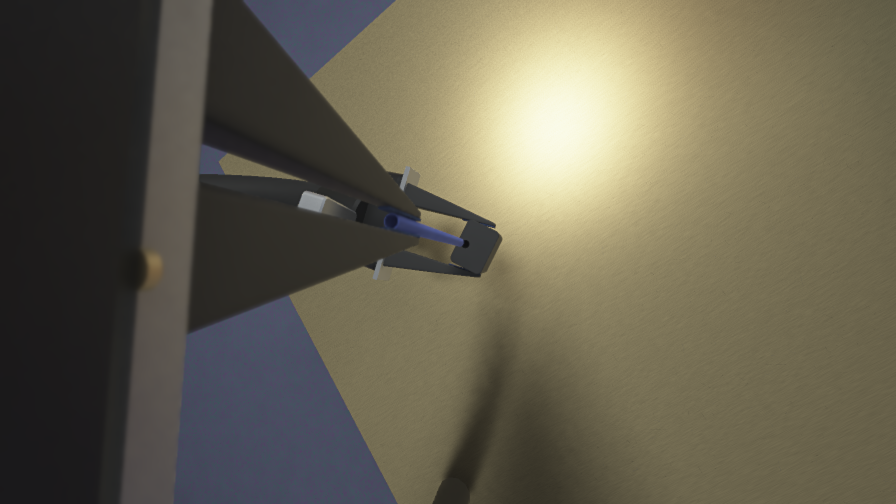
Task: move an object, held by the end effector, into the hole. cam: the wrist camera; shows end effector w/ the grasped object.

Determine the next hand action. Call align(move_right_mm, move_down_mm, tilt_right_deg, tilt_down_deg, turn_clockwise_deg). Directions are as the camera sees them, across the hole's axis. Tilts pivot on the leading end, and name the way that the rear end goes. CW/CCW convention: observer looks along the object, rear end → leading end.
align(0.0, 0.0, 0, 0, 0)
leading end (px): (459, 242)
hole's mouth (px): (465, 244)
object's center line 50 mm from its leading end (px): (441, 236)
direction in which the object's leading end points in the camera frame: [0.26, 0.04, 0.96]
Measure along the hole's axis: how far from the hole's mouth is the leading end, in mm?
Hard to tell when looking along the axis: probably 19 to 46 mm. A side view would help.
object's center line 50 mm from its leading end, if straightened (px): (441, 236)
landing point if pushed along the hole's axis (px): (465, 244)
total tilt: 0.0°
